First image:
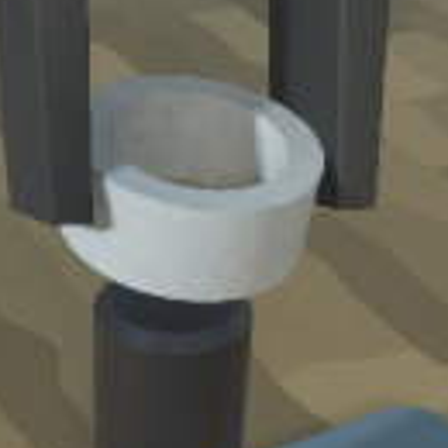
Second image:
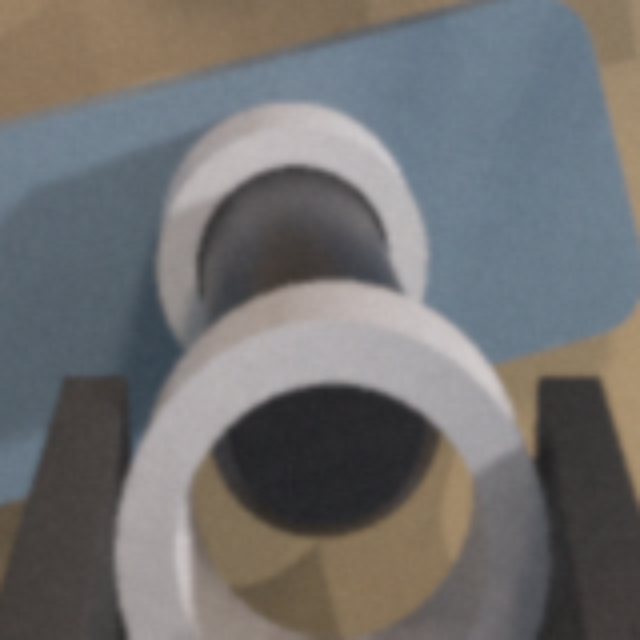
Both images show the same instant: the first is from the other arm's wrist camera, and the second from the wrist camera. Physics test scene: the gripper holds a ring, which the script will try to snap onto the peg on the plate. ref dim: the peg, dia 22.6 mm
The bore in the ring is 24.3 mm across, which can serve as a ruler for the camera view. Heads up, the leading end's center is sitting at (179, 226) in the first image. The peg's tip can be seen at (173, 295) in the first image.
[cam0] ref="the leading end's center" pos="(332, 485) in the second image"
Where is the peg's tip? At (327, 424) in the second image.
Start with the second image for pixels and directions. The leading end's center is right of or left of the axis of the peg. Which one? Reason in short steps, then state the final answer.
Leading end at (332, 485), peg at (327, 424)
Gap along the axis ≈ 10.9 mm
Pushed straight on, it lands at (322, 431)
Its miss has a component of 6.8 px left
Scale that way ≈ 10.75 px/mm
Offset = 6.8 / 10.75 = 0.6 mm
So: left
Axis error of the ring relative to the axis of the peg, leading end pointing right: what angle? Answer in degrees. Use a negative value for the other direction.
4
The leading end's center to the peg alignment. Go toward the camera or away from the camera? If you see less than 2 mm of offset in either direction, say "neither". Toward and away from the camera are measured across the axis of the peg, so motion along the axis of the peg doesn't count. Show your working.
The second image: leading end at (332, 485), peg at (327, 424)
The first image: leading end at (179, 226), peg at (173, 295)
Let g be the gap along the axis, d the offset away from the second image's camera, and s the offset to the right in the second image
s ≈ -0.6 mm
In the second image it looks 4.7 mm out along the axis: 0.39 g + 0.92 d = 4.7
In the first image it looks 9.5 mm out along the axis: 0.84 g + 0.46 d - 0.29 s = 9.5
Solving: g = 10.8 mm, d = 0.5 mm
So: neither
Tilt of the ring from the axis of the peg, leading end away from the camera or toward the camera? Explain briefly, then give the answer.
If it were straight, the ring would be seen about 25° from end-on
It's seen about 18° from end-on
Its tail end leans 25 - 18 = 7° toward the camera, so its leading end points away from the camera
So: away
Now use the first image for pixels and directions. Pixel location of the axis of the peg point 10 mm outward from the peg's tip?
(176, 234)
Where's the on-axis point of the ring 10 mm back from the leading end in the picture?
(191, 165)
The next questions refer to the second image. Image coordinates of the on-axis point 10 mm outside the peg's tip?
(337, 472)
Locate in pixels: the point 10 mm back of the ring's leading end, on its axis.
(332, 528)
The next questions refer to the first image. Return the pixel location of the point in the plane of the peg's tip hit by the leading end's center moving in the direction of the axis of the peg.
(175, 292)
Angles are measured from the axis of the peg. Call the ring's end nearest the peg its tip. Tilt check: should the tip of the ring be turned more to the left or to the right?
right
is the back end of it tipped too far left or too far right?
right
